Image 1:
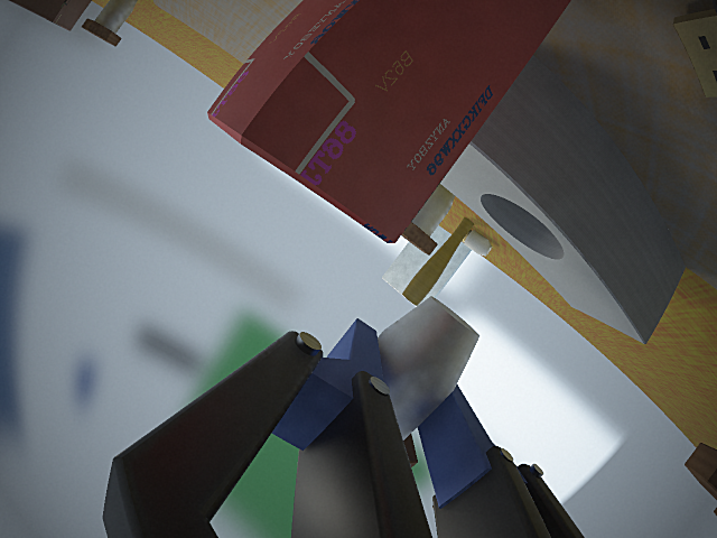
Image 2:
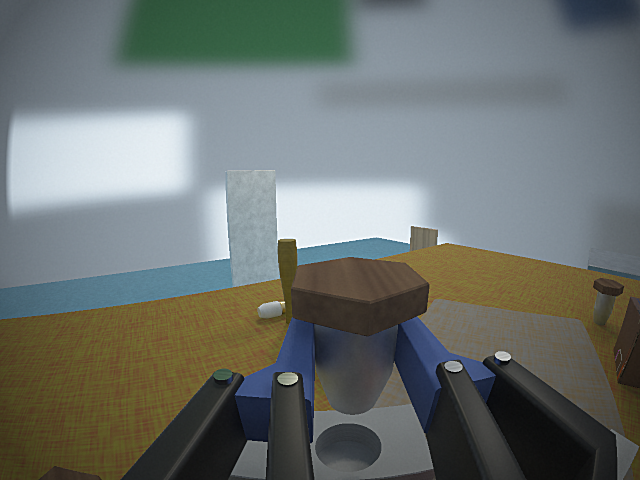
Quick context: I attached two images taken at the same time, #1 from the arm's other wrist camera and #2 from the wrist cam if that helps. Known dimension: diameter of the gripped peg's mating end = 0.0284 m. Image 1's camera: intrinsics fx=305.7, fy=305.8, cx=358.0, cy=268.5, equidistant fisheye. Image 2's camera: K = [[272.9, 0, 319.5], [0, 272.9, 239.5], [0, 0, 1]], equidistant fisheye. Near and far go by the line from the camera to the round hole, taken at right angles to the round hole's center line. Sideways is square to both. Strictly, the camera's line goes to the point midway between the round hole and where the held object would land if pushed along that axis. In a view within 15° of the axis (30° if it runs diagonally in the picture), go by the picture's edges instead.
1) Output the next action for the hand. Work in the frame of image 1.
It's lined up and straight, so guide it straight in.
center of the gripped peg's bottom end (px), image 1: [455, 315]
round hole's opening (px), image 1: [521, 227]
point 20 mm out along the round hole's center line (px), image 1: [483, 281]
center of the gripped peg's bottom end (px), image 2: [352, 398]
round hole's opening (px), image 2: [348, 446]
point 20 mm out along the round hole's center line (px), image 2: [350, 419]
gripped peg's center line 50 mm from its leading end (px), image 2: [357, 281]
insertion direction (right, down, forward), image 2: [0.02, 0.98, 0.18]
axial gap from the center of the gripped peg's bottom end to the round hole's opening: 32.9 mm
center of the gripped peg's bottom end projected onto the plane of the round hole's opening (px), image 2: [348, 445]
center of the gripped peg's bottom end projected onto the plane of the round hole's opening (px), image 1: [520, 227]
